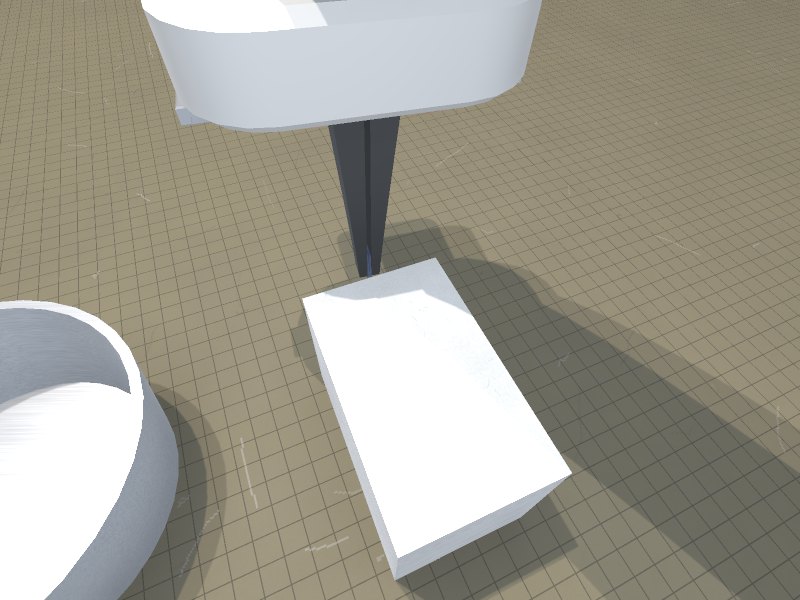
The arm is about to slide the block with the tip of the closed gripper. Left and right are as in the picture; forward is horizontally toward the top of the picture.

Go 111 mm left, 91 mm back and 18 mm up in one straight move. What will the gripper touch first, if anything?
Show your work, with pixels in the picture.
Path of the gripper's tip: [367, 270] to [20, 437]
Height above the table: 20 mm to 38 mm
After 95 mm, a finger hits the pan at [131, 358].
Answer: The pan
